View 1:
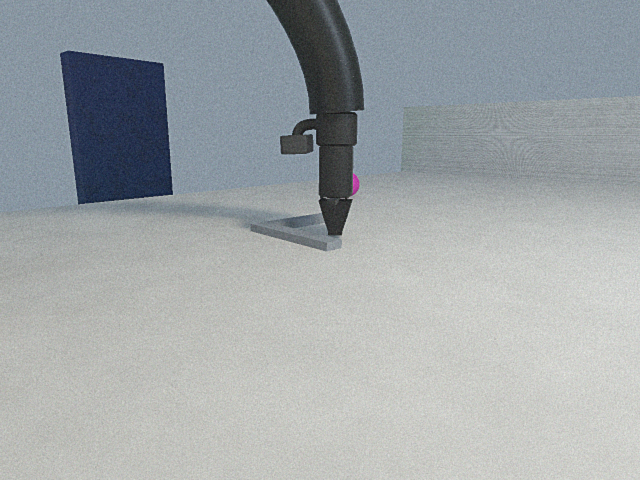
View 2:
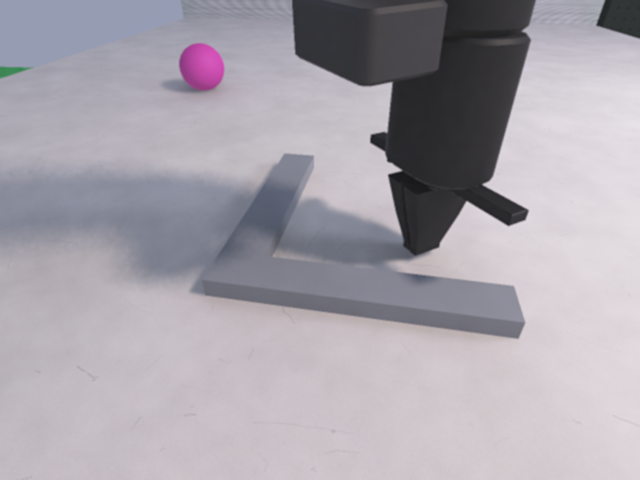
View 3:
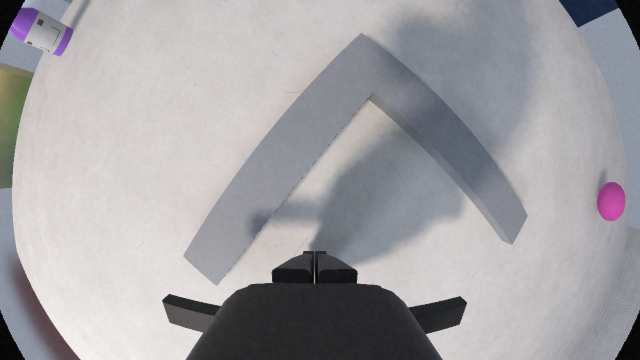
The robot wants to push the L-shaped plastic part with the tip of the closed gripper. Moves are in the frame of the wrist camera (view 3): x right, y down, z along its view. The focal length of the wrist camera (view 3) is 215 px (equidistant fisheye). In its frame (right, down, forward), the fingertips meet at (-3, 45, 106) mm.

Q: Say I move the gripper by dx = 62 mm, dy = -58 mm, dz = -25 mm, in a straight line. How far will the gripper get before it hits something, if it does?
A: All the way

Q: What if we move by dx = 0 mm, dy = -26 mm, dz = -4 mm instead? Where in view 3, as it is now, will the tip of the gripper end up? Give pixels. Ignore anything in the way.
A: (314, 221)
